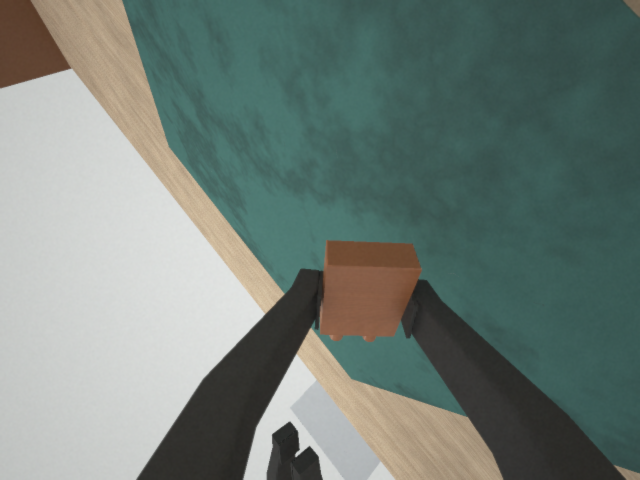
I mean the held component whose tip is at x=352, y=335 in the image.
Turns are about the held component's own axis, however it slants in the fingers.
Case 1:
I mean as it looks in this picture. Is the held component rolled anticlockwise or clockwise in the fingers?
anticlockwise
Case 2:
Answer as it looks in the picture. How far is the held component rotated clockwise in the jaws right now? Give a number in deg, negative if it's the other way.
-4
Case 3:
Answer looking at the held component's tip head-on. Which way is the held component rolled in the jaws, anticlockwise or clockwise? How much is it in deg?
clockwise, 4 degrees
